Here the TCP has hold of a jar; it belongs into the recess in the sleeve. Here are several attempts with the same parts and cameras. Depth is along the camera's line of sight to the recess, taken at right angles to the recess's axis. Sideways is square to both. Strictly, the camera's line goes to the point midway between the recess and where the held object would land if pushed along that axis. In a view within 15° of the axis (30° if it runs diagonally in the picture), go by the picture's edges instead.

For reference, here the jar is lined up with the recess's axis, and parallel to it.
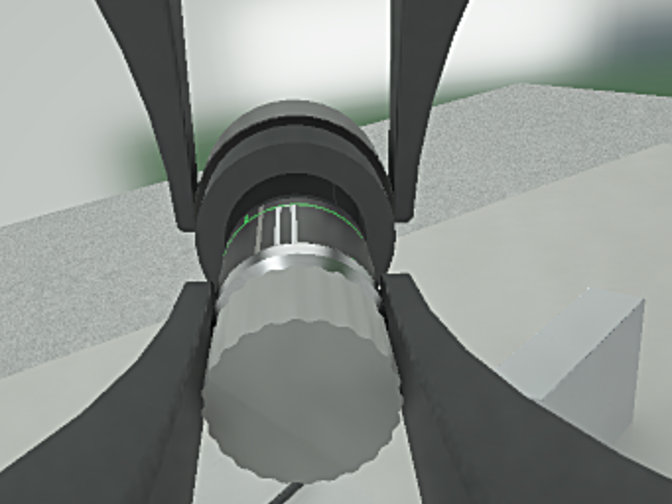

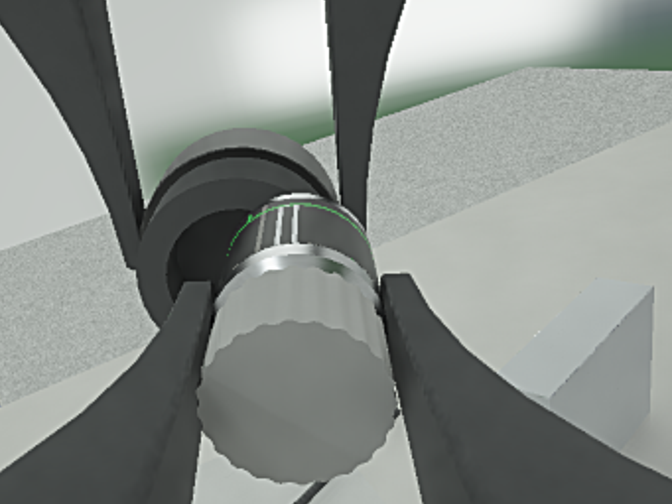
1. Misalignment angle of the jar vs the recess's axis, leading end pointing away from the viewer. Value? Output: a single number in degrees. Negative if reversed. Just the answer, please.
0
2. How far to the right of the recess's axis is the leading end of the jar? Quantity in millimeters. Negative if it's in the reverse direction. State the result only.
8.8
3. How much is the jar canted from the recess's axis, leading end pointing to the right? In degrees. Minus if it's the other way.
2
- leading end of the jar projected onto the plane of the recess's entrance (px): [300, 254]
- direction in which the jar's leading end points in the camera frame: [0.02, -0.46, 0.89]

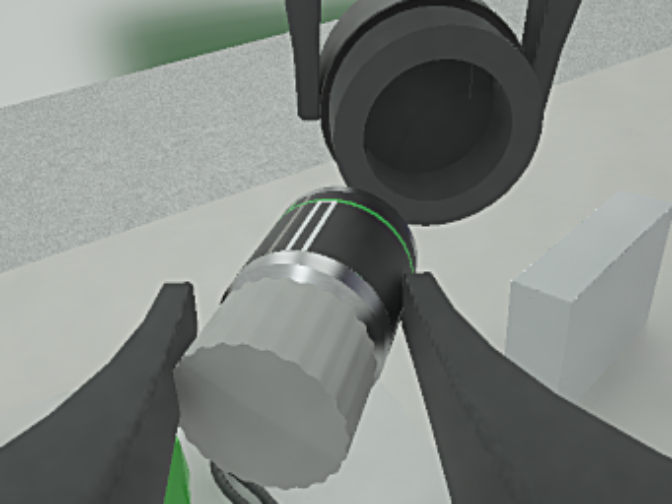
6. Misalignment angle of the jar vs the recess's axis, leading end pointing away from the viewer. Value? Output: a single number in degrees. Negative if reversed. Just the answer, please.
8
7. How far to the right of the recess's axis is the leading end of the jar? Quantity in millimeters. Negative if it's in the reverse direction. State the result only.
-16.8
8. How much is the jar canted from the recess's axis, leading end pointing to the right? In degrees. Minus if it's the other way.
18
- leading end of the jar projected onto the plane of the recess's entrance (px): [342, 206]
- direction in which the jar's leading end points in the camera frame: [0.32, -0.54, 0.77]

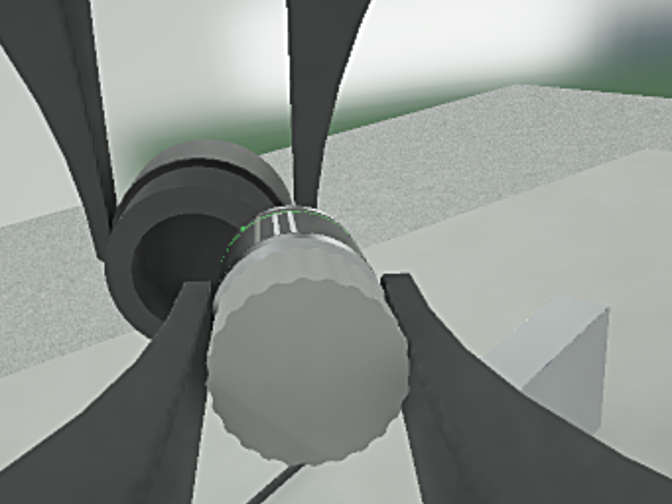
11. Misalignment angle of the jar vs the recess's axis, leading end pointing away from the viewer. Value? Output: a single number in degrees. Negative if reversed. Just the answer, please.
9
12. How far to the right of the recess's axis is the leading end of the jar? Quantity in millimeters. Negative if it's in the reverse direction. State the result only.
14.6
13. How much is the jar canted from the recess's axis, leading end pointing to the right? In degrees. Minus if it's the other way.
-1
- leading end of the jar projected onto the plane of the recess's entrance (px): [290, 240]
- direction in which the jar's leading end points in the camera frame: [-0.04, -0.31, 0.95]

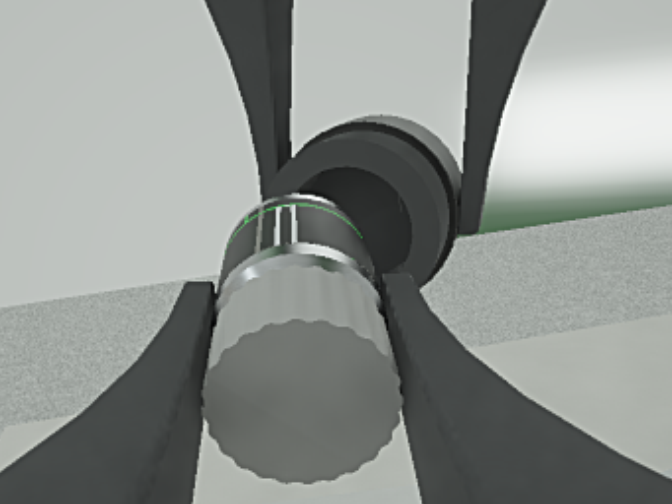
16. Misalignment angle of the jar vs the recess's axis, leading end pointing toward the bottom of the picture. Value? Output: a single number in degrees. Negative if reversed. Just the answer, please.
-6
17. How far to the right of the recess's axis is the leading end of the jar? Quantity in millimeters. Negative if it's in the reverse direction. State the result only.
-3.0
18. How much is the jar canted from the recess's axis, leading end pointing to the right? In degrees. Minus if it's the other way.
-20
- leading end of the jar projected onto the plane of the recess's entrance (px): [329, 229]
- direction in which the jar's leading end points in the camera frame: [-0.01, -0.46, 0.89]

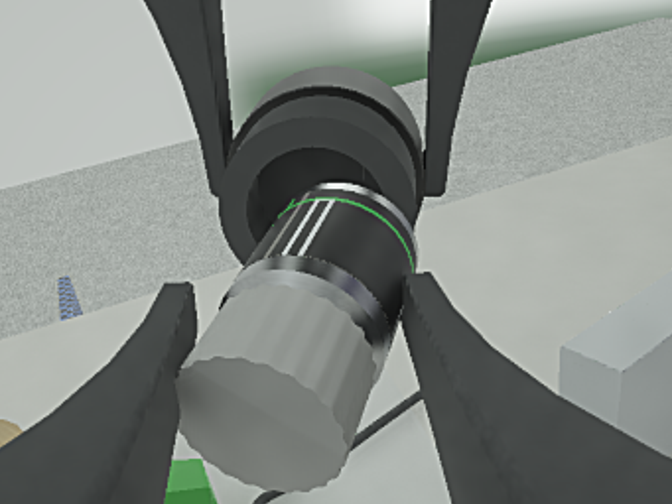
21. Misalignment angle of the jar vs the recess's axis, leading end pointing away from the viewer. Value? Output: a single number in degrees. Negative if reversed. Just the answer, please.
-8
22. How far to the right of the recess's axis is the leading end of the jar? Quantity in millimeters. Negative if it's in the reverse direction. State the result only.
5.7
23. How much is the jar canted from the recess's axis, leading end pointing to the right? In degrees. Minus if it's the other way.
10
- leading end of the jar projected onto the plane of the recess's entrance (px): [353, 215]
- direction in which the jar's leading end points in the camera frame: [0.33, -0.59, 0.74]

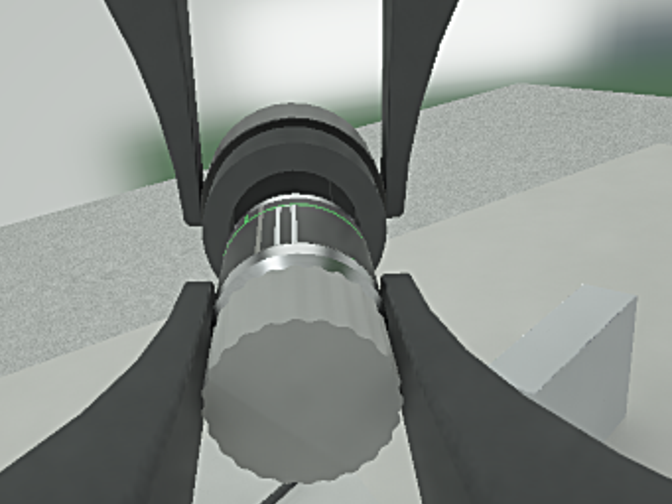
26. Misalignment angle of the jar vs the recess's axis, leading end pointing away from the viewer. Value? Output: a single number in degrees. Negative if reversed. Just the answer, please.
0
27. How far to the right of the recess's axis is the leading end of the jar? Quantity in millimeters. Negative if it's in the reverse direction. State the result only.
0.1
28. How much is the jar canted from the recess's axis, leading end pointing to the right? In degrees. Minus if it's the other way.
0
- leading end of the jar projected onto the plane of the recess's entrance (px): [294, 222]
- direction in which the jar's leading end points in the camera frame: [-0.01, -0.46, 0.89]

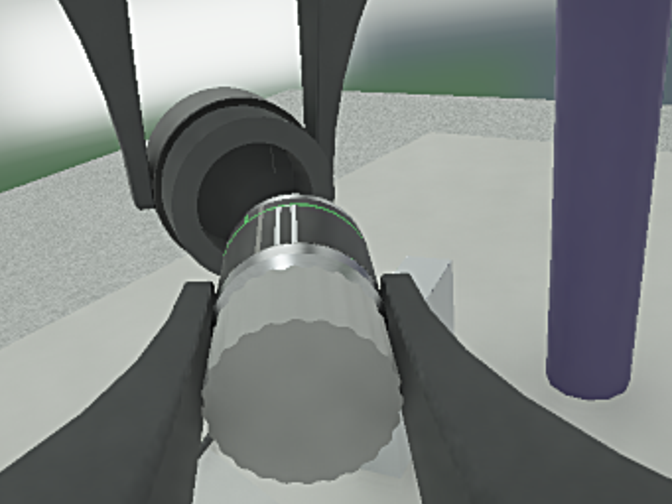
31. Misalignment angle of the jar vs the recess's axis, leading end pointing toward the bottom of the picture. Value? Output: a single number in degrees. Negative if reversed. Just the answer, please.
-1
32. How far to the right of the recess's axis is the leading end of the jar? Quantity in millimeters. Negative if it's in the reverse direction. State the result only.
-2.0
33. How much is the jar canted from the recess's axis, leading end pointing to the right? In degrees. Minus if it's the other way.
18
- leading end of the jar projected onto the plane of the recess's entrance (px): [245, 203]
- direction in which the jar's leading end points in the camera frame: [-0.01, -0.46, 0.89]
